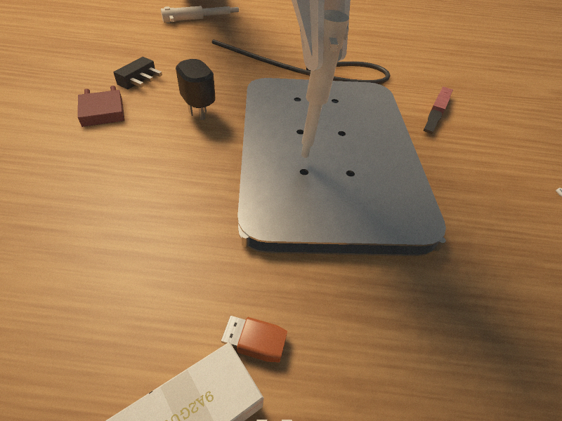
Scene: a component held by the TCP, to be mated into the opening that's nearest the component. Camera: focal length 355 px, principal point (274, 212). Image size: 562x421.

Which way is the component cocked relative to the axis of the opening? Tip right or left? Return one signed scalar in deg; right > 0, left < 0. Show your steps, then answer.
Tip at (304, 155)
50 mm back along its center line: (318, 92)
If it were straight, that would be at (314, 92)
The difference has a component of 3.6 px right
At about 1.65 px/mm, that's 3.6 / 1.65 = 2.2 mm
Its tail end leans asin(2.2 / 50) = 3° that way, so its tip points left
Answer: -3

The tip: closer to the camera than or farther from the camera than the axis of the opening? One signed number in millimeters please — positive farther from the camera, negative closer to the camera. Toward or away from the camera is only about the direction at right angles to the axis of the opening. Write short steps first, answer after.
Tip at (304, 155), opening at (304, 172)
Gap along the axis ≈ 7.8 mm
Pushed straight in, it lands at (303, 163)
Its miss has a component of 8.4 px farther from the camera
Scale that way ≈ 0.94 px/mm
Offset = 8.4 / 0.94 = 8.9 mm
Answer: 8.9

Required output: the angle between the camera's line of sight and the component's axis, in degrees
50

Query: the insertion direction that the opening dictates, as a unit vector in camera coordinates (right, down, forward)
[-0.05, 0.64, 0.76]

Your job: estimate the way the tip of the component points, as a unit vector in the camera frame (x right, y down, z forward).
[-0.10, 0.64, 0.76]
